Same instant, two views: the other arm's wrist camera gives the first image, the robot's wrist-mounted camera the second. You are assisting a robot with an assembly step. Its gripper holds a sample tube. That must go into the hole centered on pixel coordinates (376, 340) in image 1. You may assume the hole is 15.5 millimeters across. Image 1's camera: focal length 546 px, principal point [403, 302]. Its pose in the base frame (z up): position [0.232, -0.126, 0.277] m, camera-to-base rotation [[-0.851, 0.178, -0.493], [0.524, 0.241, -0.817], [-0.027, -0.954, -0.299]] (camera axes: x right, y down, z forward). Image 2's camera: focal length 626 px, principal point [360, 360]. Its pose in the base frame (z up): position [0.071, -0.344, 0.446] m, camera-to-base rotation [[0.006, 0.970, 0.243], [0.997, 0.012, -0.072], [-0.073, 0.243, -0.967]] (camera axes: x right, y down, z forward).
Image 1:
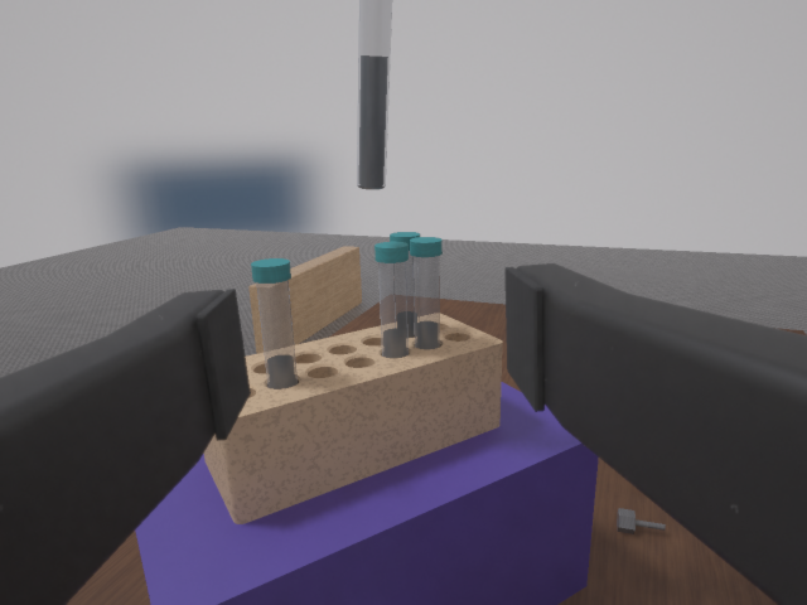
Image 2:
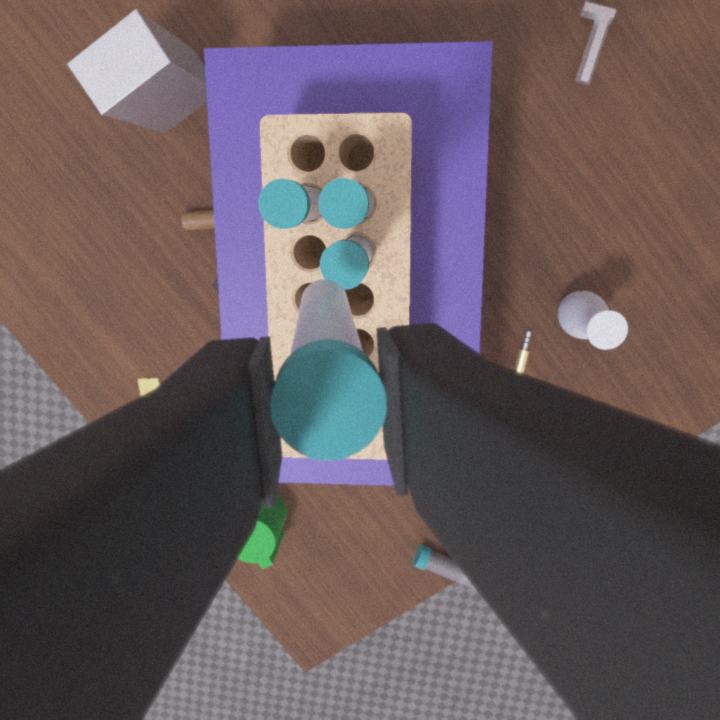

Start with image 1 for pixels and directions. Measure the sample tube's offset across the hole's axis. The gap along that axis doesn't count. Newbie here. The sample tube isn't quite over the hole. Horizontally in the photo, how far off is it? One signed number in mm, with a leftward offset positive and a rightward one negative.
-0.9 mm
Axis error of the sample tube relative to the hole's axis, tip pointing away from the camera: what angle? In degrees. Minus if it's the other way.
7
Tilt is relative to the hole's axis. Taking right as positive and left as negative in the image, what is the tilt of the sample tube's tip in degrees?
-4°
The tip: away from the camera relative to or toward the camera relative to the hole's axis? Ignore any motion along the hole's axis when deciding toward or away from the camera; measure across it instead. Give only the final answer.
Toward
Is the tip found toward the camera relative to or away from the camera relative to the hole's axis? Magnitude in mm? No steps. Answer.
Toward, 20.0 mm
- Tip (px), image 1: [371, 187]
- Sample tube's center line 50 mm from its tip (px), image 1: [373, 78]
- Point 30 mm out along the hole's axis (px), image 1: [374, 290]
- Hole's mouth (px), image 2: [309, 252]
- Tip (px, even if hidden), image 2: [324, 301]
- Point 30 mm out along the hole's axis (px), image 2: [298, 258]
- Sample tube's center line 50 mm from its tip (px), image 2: [325, 332]
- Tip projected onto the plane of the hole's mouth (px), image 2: [349, 271]
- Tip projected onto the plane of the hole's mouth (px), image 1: [378, 353]
